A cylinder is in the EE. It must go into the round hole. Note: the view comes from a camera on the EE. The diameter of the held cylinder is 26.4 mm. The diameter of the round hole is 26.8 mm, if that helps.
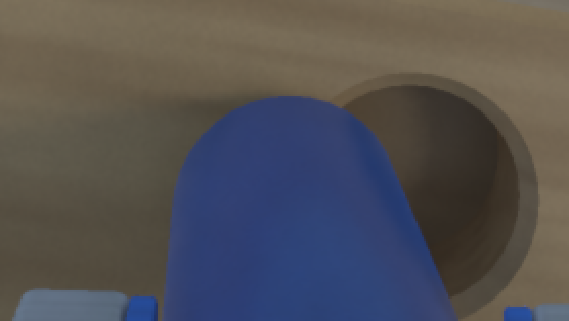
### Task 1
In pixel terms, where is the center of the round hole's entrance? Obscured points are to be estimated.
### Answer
[409, 201]

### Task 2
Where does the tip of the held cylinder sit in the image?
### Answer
[286, 208]

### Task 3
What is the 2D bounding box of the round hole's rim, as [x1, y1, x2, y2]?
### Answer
[296, 89, 522, 314]

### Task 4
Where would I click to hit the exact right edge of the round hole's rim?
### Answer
[521, 191]

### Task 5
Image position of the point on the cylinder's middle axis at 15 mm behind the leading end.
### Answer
[294, 259]

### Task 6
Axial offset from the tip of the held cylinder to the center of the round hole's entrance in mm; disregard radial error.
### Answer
2.2 mm

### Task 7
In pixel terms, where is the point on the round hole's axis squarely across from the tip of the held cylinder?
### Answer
[411, 208]

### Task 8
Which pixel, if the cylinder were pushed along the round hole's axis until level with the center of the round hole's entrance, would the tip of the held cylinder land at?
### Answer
[287, 202]

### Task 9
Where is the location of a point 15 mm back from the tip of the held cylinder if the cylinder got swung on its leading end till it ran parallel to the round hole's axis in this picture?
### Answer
[284, 260]

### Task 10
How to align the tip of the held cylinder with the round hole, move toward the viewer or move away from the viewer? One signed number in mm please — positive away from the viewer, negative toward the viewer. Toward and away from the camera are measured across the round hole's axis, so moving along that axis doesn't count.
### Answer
1.3

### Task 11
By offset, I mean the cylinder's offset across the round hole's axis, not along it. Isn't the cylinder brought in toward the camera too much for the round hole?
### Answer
Yes

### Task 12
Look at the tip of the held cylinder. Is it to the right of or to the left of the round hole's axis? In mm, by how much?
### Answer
left, 14.4 mm

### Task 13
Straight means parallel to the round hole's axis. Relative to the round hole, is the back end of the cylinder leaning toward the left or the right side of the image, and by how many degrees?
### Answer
Toward the right side, 4 degrees

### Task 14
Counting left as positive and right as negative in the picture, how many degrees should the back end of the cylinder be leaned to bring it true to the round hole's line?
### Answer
4°
